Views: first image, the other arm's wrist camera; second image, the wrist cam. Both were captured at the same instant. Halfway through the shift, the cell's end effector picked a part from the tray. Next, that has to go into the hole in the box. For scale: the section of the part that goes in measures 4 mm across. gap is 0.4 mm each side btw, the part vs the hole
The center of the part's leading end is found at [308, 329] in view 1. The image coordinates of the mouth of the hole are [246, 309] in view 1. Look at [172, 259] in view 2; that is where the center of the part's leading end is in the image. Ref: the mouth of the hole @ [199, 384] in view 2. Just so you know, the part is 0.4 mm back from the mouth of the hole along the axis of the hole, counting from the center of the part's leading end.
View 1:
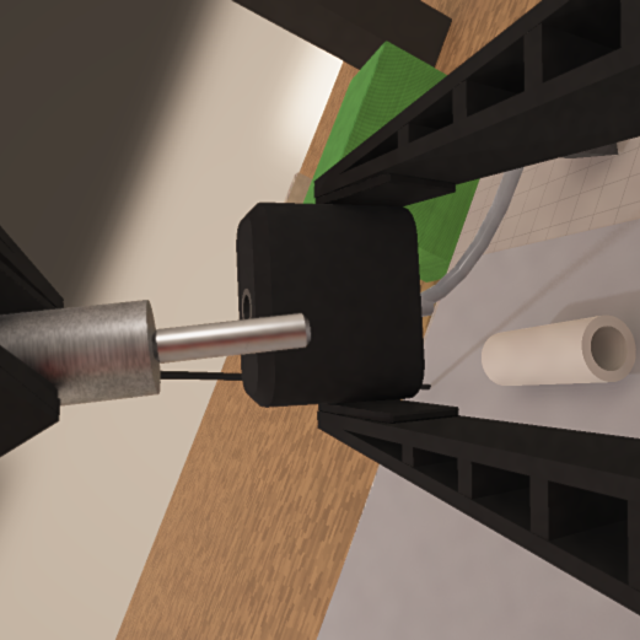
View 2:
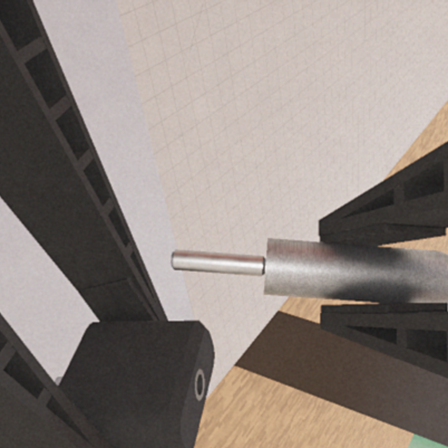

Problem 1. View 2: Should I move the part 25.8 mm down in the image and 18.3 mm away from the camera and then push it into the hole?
No. Swing the part's rear end 5 degrees up in the image and 11 degrees towards the camera, pivoting on its leading end. Then make that move, and guide it straight in.
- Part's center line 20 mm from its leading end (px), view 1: [136, 348]
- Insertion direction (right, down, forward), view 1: [0.96, -0.03, 0.27]
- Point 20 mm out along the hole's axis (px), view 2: [288, 385]
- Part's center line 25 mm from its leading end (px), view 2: [301, 269]
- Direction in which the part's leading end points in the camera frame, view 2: [-1.00, -0.07, -0.03]
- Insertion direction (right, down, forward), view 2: [-0.99, 0.02, 0.16]
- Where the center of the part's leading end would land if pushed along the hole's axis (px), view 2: [169, 259]
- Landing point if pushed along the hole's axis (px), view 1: [311, 329]
